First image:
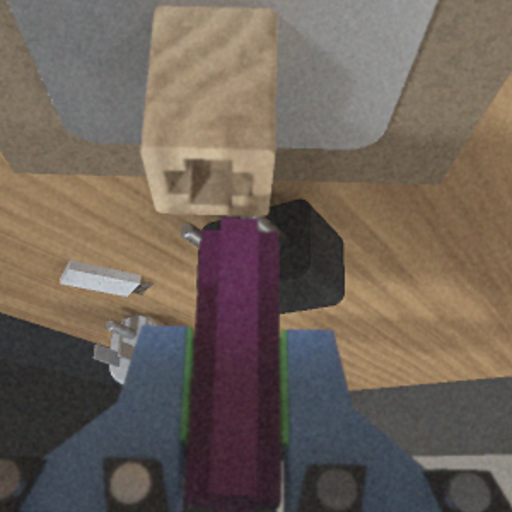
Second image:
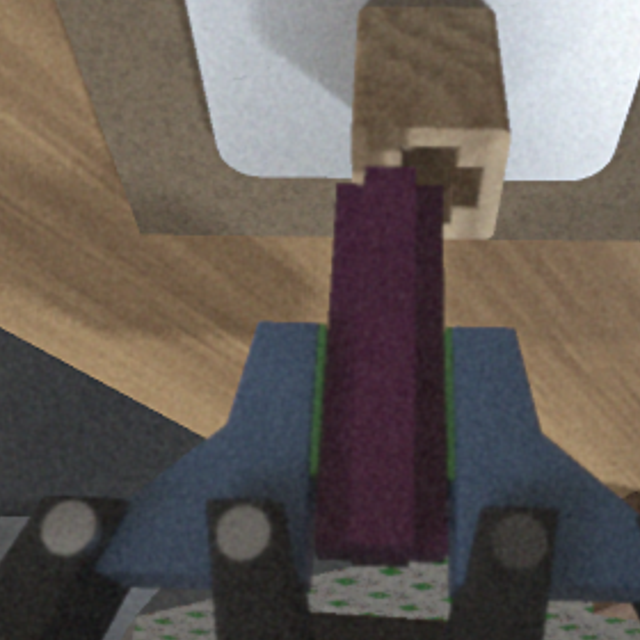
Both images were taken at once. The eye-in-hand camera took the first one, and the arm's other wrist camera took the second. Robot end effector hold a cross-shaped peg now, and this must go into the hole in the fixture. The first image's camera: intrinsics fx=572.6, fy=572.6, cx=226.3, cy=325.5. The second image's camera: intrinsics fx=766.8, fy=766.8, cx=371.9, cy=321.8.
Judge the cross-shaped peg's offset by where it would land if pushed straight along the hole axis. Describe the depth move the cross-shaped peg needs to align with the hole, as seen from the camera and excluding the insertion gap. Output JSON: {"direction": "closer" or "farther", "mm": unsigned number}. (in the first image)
{"direction": "closer", "mm": 4.8}
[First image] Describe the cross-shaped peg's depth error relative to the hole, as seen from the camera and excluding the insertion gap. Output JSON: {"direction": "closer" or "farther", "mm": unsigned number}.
{"direction": "farther", "mm": 4.8}
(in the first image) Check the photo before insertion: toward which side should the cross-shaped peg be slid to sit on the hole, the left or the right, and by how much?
The left, 5.0 mm
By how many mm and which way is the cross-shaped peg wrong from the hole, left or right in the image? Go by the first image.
5.0 mm right
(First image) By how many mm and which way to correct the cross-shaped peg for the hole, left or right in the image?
5.0 mm left
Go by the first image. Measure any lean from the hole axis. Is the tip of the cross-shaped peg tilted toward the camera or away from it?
away
